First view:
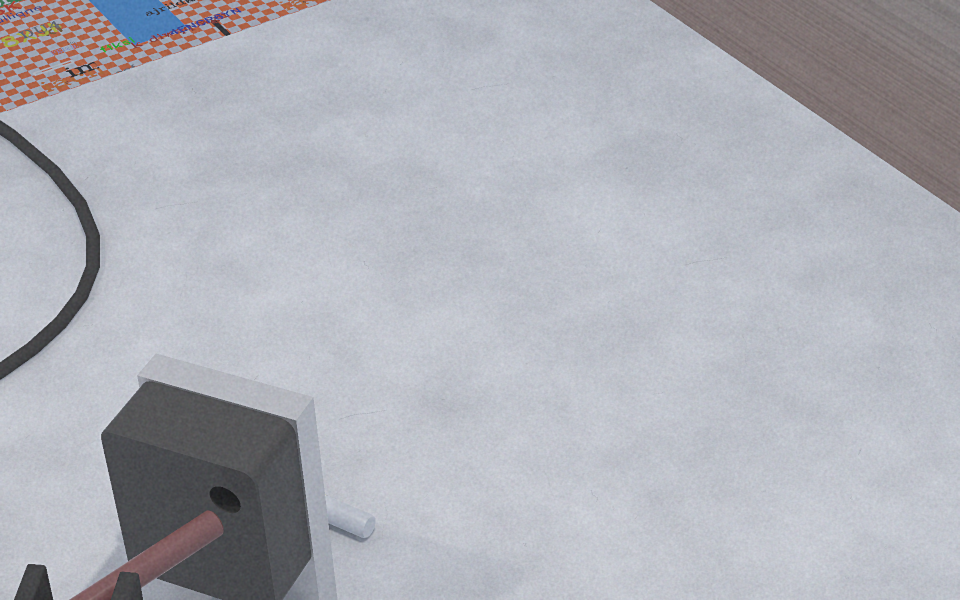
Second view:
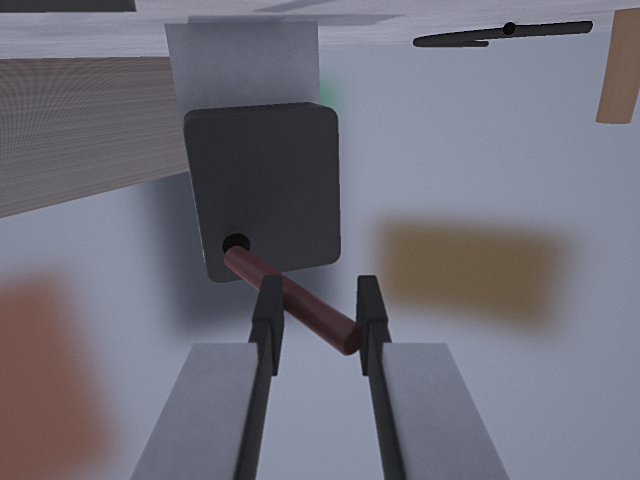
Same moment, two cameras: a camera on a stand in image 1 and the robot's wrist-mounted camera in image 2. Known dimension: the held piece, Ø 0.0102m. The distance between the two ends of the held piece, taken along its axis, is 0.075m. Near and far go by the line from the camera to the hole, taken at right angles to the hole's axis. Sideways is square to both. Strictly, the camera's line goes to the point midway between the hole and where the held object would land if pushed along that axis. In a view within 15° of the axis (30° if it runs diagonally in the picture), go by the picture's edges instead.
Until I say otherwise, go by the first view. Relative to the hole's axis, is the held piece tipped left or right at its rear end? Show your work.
Tip at (215, 521)
30 mm back along its center line: (147, 566)
If it were straight, that would be at (171, 581)
The difference has a component of 28.5 px left
At about 2.93 px/mm, that's 28.5 / 2.93 = 9.7 mm
Its rear end leans asin(9.7 / 30) = 19° that way, so its tip points right
=> left

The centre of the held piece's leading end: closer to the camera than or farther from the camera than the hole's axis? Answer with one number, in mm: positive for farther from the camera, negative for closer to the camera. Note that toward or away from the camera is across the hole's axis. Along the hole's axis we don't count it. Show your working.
The first view: tip at (215, 521), hole at (225, 499)
The second view: tip at (234, 256), hole at (236, 246)
Let g be the gap along the axis, d the offset away from the first view's camera, and s the offset to the right in the first view
s ≈ 1.9 mm
In the first view it looks 8.1 mm out along the axis: 0.82 g + 0.58 d = 8.1
In the second view it looks 4.0 mm out along the axis: 0.4 g - 0.7 d - 0.59 s = 4.0
Solving: g = 10.7 mm, d = -1.2 mm
=> -1.2

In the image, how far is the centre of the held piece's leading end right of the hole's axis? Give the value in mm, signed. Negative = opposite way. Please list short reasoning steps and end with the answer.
Tip at (215, 521), hole at (225, 499)
Gap along the axis ≈ 10.7 mm
Pushed straight in, it lands at (230, 501)
Its miss has a component of 5.5 px right
Scale that way ≈ 2.81 px/mm
Offset = 5.5 / 2.81 = 2.0 mm
=> +2.0
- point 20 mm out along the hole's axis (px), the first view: (196, 538)
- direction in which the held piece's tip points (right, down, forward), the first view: [0.71, -0.45, 0.55]
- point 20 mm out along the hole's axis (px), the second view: (242, 265)
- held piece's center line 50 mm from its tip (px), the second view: (304, 306)
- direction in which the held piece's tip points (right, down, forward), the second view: [-0.63, -0.31, 0.71]
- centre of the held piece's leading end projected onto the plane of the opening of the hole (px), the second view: (231, 247)

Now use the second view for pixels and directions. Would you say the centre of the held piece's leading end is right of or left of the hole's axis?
left

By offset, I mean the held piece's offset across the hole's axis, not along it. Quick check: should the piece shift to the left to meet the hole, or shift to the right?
It should shift to the right.
